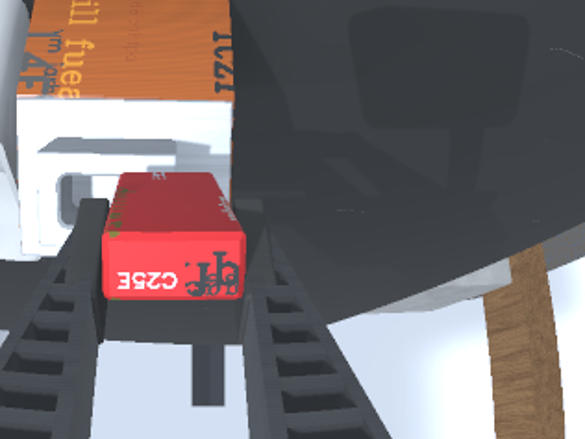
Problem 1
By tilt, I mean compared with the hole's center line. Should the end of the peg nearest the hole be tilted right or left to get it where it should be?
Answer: right
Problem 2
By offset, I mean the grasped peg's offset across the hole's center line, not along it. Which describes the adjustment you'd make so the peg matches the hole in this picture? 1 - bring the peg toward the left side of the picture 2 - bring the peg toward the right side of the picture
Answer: 1
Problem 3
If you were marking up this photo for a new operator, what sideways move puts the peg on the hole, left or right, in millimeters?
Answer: Left, 17 mm
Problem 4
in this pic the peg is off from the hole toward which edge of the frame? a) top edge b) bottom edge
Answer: a
